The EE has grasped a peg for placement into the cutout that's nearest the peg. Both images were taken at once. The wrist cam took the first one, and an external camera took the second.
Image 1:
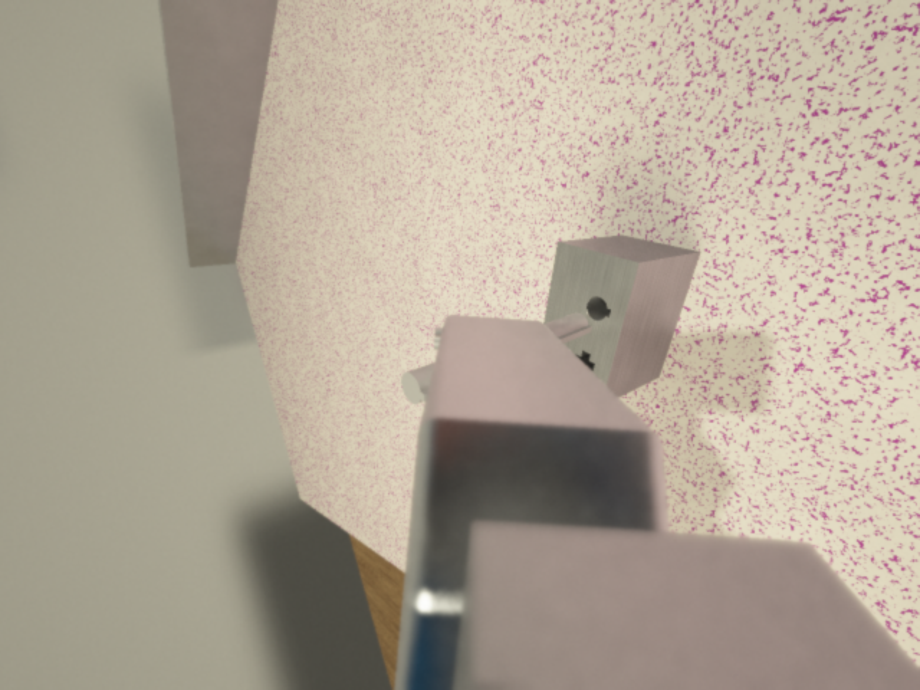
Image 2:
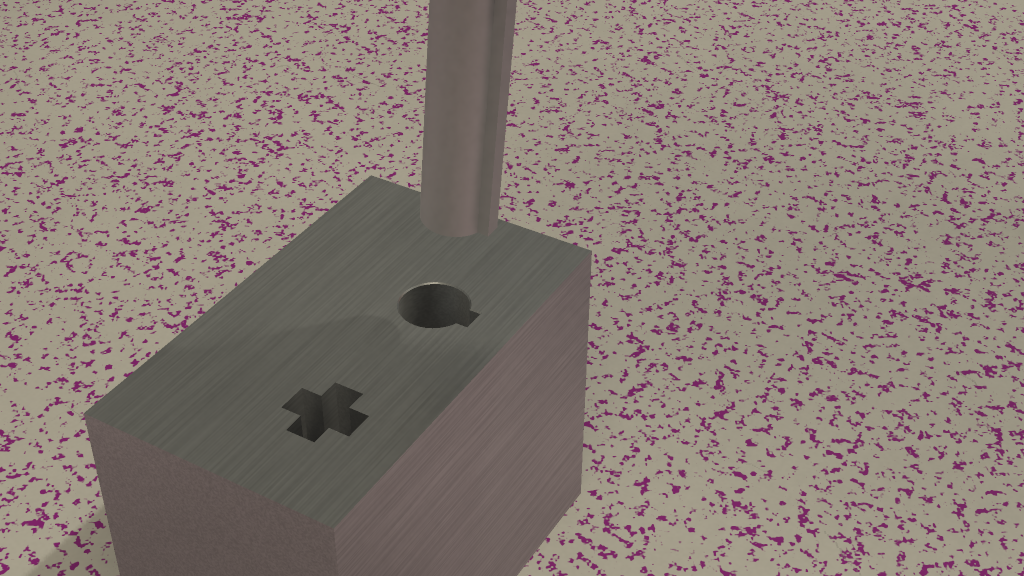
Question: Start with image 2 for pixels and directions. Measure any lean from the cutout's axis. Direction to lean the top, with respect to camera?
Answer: Away from the camera.

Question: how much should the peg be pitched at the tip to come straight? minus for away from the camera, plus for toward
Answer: +3°

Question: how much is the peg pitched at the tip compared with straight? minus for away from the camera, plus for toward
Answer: -3°

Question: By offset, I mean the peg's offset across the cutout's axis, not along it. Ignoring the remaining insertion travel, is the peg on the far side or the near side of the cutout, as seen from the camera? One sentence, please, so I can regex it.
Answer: It is on the near side.

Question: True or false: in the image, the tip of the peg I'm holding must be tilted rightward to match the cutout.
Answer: True

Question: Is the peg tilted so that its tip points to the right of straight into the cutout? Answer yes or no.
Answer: no

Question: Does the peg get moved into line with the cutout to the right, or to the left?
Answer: left

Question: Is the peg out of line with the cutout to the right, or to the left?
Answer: right

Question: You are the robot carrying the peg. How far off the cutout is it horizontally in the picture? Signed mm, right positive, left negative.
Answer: +3.0 mm
